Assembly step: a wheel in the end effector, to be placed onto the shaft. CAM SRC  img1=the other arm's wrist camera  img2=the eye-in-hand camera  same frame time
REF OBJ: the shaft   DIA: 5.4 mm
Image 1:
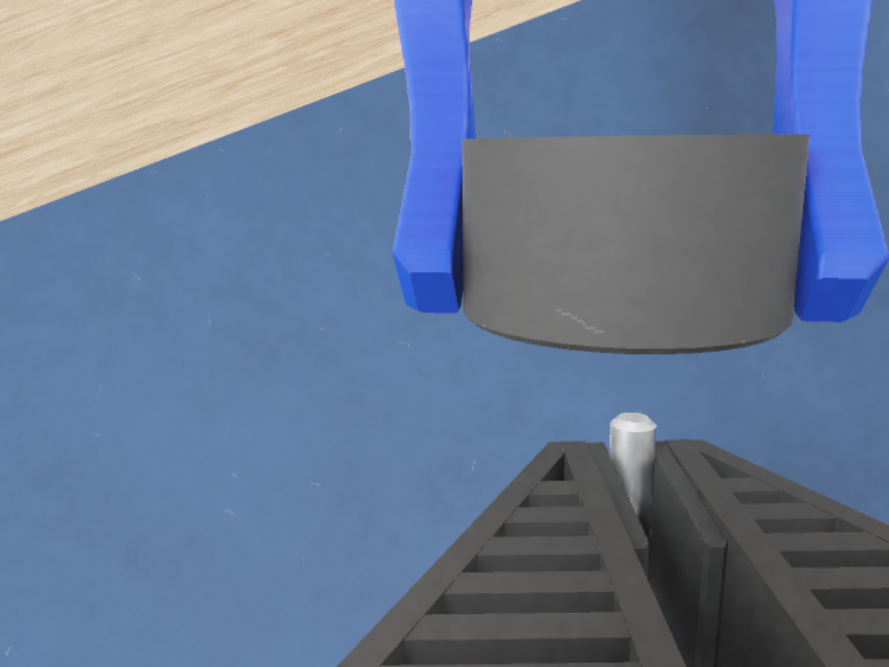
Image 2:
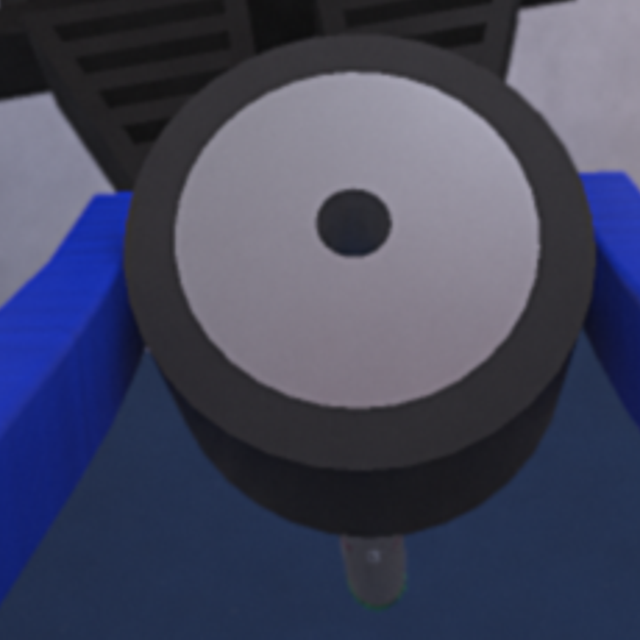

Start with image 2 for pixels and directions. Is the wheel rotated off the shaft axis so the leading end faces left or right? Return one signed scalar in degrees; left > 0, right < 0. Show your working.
Leading end at [362, 322]
20 mm back along its center line: [354, 231]
If it were straight, that would be at [354, 231]
The difference has a component of 0.0 px left
At about 11.72 px/mm, that's 0.0 / 11.72 = 0.0 mm
Its rear end leans asin(0.0 / 20) = 0° that way
So: 0
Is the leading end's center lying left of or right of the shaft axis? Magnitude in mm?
Right, 1.5 mm
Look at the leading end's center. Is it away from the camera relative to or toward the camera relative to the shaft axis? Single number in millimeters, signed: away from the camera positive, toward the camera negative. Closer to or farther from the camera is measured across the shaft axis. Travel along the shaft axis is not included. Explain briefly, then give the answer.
Image 2: leading end at [362, 322], shaft at [347, 320]
Image 1: leading end at [620, 315], shaft at [633, 417]
Let g be the gap along the axis, d the offset away from image 2's camera, and s the offset to the right in image 2
s ≈ 1.5 mm
In image 2 it looks -0.3 mm out along the axis: 0.37 g + 0.93 d - 0.01 s = -0.3
In image 1 it looks 12.5 mm out along the axis: 0.95 g - 0.32 d - 0.04 s = 12.5
Solving: g = 11.6 mm, d = -4.9 mm
So: -4.9
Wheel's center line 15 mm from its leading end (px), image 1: [625, 193]
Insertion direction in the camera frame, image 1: [0.01, 0.97, 0.23]
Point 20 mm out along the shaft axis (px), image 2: [338, 239]
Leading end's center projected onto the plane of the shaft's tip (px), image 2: [365, 364]
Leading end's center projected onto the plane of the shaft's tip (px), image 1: [617, 404]
